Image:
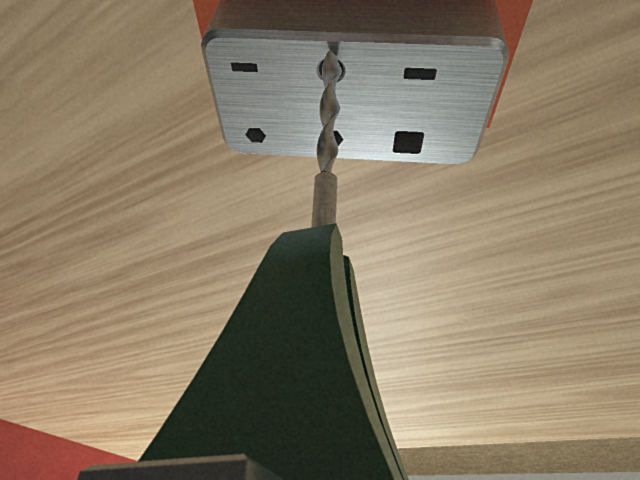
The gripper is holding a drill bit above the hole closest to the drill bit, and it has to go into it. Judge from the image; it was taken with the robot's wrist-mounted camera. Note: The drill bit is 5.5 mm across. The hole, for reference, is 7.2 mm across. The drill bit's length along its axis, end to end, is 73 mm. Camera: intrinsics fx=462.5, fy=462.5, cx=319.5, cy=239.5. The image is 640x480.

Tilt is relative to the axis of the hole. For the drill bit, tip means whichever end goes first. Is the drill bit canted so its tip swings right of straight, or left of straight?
Left
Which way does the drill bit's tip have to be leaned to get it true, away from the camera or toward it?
Away
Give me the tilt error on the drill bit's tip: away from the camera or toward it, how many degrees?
Toward the camera, 9°
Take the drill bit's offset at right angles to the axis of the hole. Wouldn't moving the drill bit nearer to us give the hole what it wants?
No
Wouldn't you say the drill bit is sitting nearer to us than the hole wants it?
Yes
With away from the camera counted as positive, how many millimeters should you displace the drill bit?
4.8 mm
